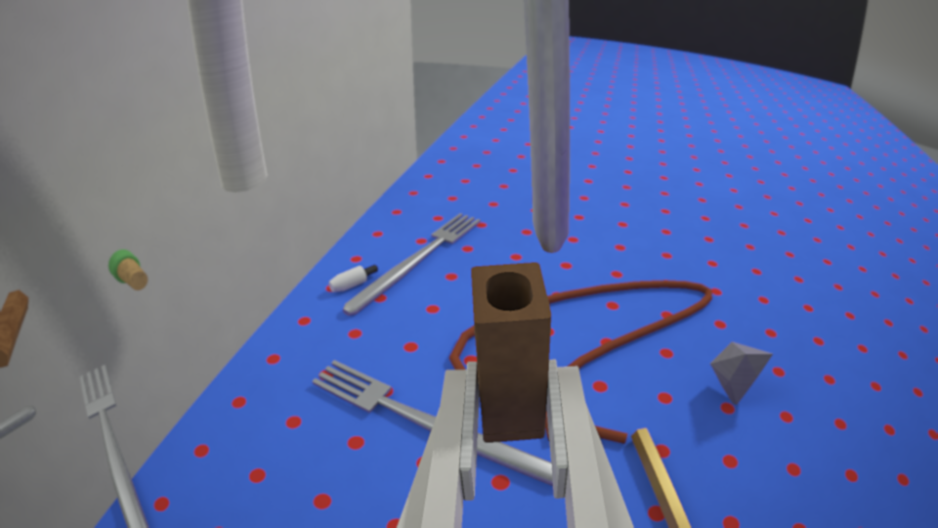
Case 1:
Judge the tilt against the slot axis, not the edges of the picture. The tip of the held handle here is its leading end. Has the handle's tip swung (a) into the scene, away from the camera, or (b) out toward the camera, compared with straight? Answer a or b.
a

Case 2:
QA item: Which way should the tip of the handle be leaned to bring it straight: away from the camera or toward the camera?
The tip should be leaned 3° toward the camera.

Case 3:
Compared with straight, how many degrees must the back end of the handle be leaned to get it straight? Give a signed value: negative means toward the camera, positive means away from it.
+3°

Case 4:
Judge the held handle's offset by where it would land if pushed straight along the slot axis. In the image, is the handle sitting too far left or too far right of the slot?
Right
